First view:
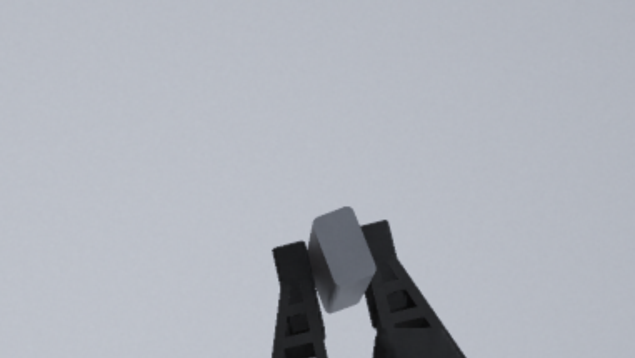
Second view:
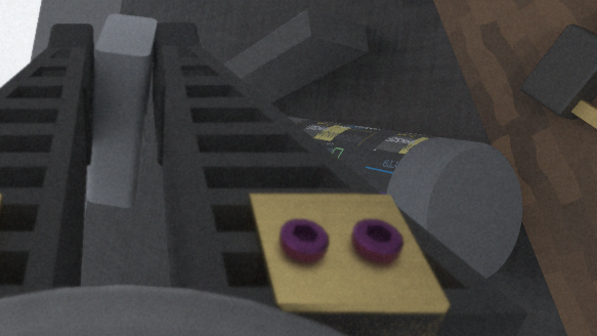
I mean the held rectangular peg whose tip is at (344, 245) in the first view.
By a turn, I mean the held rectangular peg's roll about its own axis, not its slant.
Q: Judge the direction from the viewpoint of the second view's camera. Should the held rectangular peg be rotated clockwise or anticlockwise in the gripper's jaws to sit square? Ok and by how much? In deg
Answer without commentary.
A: Anticlockwise, 8 degrees
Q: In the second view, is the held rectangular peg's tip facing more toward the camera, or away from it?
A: Away
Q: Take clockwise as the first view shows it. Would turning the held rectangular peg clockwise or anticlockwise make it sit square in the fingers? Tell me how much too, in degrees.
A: Clockwise, 8 degrees
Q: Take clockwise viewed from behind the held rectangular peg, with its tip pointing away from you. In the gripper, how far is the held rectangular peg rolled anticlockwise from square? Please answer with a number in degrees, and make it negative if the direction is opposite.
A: -8
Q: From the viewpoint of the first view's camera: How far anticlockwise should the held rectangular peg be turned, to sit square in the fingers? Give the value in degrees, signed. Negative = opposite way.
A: -8
